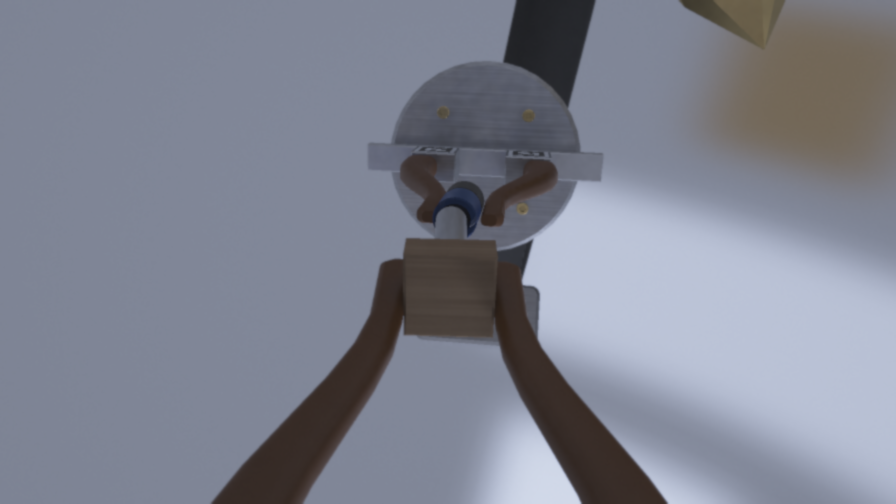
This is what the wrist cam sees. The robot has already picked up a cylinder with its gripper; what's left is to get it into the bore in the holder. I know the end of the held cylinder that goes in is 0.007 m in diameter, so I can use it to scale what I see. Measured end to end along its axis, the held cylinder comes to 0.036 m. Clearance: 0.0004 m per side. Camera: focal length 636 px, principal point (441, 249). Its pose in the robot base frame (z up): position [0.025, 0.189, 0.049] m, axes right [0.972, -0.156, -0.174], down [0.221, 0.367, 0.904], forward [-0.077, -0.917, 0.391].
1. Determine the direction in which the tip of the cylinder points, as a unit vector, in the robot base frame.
[-0.14, -0.99, -0.03]

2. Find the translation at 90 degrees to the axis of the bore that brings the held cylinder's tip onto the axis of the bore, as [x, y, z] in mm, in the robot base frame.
[0.2, 0.1, 1.3]

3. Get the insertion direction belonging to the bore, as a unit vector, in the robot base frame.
[0.00, -0.99, 0.10]

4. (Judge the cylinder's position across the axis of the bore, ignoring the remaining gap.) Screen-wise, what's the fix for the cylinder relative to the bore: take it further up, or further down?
Take it further down on the screen.

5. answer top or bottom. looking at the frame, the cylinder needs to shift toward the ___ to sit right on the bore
bottom

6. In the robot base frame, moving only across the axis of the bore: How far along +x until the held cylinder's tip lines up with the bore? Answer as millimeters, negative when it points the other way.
0.2

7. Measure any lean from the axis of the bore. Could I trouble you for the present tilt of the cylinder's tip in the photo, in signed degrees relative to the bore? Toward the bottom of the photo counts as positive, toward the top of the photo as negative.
-9°

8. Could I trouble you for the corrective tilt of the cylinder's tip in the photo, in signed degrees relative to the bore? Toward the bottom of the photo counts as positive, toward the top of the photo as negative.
+9°

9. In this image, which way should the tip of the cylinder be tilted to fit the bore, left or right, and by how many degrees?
Right, 6 degrees
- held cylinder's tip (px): (451, 220)
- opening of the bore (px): (454, 219)
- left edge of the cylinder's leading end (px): (435, 221)
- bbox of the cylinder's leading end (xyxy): [436, 206, 466, 234]
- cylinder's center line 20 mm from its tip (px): (450, 258)
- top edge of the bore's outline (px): (454, 203)
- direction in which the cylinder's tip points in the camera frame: [0.02, -0.42, 0.91]

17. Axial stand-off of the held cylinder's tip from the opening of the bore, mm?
Hard to tell from nearly end-on: about 0 to 11 mm. A look from the side would help.
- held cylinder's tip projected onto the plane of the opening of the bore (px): (454, 214)
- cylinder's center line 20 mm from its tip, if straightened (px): (438, 244)
